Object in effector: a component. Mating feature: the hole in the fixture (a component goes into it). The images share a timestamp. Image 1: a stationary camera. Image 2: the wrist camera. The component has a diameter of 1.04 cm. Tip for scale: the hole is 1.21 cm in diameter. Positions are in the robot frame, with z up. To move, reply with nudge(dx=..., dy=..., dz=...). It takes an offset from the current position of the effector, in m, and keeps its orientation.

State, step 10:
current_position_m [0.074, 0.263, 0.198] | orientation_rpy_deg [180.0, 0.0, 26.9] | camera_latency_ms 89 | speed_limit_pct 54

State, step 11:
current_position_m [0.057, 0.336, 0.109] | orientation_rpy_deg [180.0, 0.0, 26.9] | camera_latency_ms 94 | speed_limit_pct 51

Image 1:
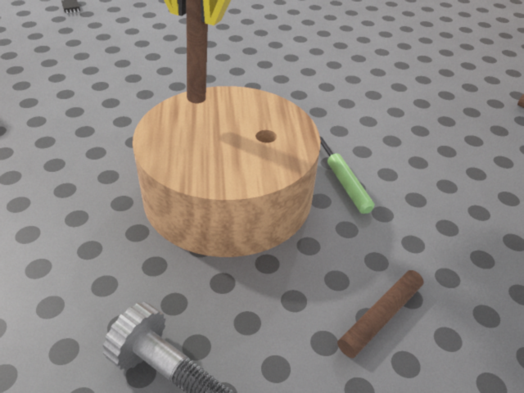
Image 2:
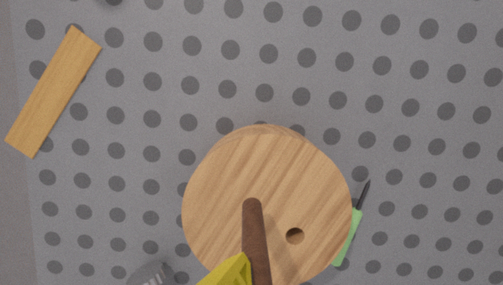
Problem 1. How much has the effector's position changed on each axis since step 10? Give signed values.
[-0.017, 0.073, -0.089]
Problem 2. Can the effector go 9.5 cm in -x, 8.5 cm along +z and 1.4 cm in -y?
nudge(dx=-0.095, dy=-0.014, dz=0.085)
